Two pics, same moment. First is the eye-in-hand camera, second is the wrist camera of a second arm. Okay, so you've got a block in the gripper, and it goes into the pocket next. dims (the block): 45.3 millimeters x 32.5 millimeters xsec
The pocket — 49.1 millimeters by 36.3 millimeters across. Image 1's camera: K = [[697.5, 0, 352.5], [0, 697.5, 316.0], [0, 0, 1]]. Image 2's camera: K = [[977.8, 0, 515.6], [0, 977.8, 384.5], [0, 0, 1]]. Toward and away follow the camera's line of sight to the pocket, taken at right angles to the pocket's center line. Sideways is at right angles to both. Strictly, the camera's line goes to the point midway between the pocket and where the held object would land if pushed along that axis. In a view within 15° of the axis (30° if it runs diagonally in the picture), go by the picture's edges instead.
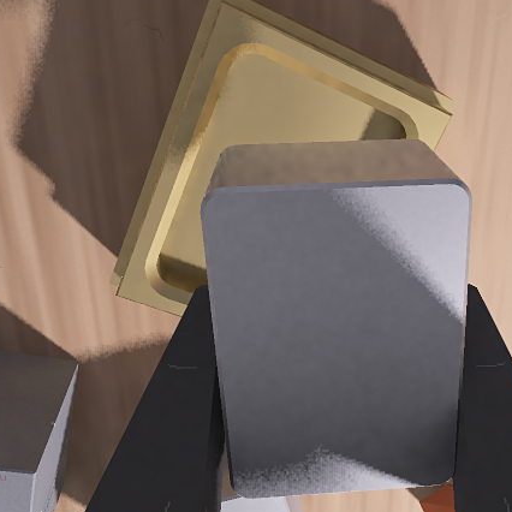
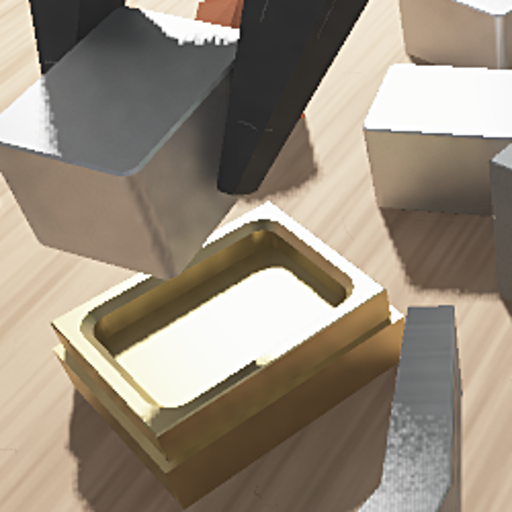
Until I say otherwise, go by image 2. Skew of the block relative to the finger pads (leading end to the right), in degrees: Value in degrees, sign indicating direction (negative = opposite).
+4
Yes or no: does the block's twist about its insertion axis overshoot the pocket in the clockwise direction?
No
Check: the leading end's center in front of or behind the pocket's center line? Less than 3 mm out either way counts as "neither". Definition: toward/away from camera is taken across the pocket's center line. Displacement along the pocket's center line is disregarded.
behind
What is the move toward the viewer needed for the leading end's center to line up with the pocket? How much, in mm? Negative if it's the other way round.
+7.0
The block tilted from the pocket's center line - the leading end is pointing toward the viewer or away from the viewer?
away
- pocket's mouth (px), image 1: [280, 207]
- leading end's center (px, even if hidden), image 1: [329, 280]
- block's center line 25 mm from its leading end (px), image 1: [341, 350]
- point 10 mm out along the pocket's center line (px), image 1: [283, 225]
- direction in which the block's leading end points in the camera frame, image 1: [-0.09, -0.42, 0.90]
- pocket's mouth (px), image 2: [218, 305]
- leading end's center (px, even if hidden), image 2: [165, 190]
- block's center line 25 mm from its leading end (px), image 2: [127, 88]
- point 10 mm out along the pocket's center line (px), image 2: [206, 272]
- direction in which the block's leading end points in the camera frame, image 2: [0.01, 0.61, 0.79]
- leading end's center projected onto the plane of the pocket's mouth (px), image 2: [203, 288]
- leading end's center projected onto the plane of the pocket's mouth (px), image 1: [313, 223]
